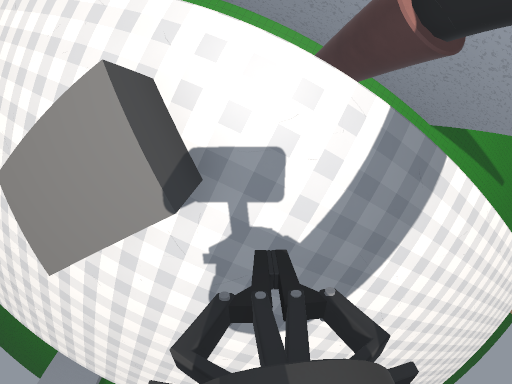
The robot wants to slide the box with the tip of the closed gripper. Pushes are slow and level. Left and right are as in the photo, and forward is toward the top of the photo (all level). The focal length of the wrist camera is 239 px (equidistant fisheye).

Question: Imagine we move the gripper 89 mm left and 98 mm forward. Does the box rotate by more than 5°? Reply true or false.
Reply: true
